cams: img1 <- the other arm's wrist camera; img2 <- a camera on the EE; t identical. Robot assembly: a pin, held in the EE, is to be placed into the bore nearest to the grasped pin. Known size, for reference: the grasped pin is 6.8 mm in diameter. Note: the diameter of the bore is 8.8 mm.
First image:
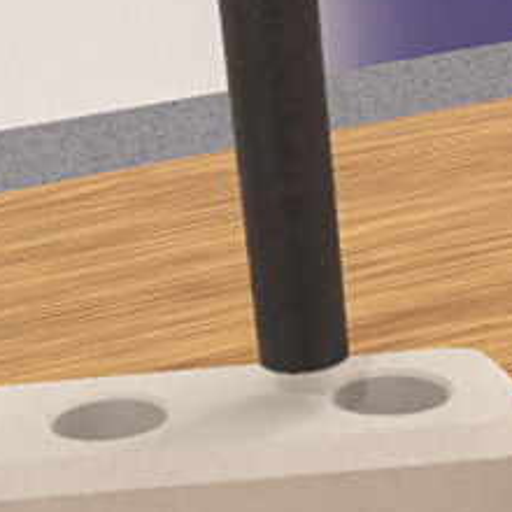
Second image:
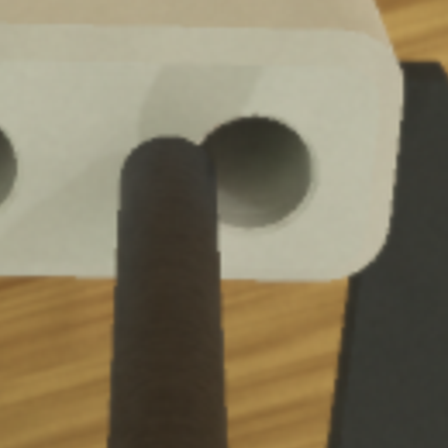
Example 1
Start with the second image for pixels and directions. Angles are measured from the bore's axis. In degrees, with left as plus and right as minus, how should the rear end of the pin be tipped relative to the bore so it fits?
-3°
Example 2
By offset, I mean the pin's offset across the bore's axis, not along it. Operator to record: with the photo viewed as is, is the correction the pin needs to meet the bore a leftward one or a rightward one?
Rightward
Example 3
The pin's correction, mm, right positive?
5.9 mm
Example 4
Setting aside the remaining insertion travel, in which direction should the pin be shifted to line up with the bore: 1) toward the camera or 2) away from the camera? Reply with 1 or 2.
2
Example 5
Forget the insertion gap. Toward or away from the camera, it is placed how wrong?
Too much toward the camera
